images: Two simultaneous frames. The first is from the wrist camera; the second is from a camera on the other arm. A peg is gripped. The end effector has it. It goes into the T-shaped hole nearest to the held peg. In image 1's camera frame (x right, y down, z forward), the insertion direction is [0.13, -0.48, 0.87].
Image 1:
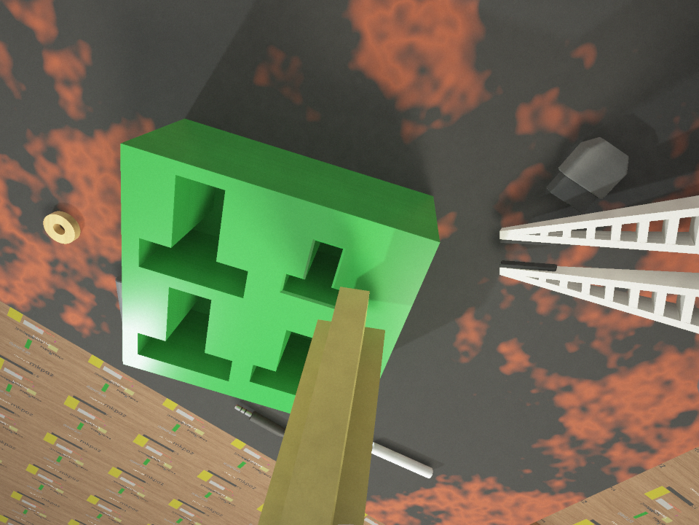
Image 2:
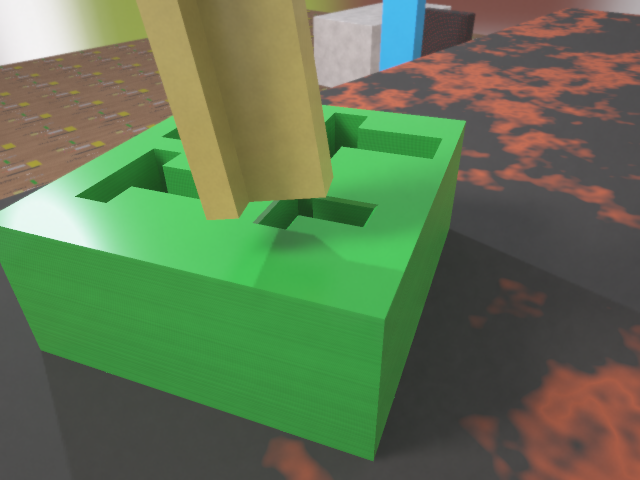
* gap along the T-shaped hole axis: 13.4 mm
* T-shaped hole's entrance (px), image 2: [322, 206]
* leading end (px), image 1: [352, 314]
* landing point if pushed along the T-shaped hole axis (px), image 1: [355, 297]
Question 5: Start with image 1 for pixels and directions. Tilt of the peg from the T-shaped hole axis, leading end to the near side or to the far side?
near side
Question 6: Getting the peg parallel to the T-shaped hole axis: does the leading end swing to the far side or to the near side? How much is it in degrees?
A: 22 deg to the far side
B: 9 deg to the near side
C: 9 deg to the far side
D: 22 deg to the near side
C
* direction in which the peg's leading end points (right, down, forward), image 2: [0.16, 0.84, 0.52]
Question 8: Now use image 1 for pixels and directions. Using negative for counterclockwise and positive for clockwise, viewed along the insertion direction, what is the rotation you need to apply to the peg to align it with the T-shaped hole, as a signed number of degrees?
+11°
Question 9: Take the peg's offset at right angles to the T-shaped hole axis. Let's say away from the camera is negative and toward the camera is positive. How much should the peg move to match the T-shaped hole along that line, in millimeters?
+6.6 mm
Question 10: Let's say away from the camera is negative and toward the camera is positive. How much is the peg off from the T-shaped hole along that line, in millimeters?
-6.6 mm
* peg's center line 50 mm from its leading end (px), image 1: [330, 423]
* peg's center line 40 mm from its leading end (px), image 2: [240, 31]
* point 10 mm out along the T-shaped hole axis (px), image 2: [321, 177]
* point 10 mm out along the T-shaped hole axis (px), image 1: [316, 286]
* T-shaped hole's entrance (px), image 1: [320, 274]
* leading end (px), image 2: [276, 190]
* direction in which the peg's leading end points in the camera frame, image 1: [0.15, -0.61, 0.78]
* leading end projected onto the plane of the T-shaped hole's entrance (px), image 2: [279, 232]
